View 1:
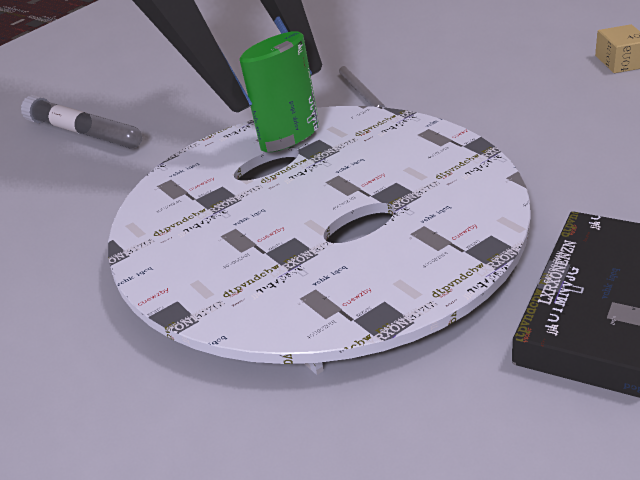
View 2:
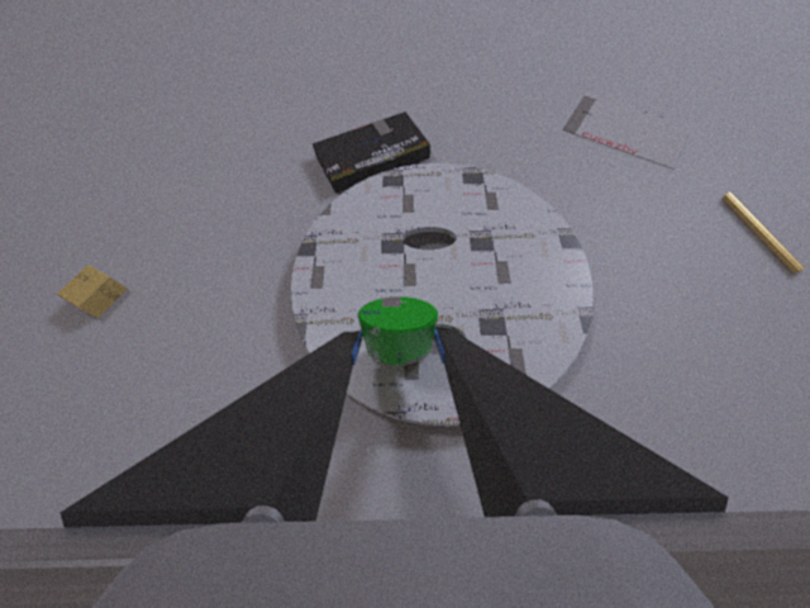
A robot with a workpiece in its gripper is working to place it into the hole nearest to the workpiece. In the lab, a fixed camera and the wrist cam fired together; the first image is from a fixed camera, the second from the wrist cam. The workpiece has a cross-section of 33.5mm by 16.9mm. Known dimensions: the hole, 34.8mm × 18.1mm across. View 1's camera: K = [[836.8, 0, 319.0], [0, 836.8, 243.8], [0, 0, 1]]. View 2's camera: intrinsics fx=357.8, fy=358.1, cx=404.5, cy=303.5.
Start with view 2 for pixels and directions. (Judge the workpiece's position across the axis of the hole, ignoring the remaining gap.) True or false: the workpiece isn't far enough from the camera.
True
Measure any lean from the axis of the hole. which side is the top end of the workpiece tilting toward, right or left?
right
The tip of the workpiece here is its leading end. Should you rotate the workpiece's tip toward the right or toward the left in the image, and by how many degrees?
Toward the right, 3°
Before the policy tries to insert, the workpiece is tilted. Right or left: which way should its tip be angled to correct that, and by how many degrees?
Right, 3 degrees
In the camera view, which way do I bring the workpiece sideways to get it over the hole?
To the right
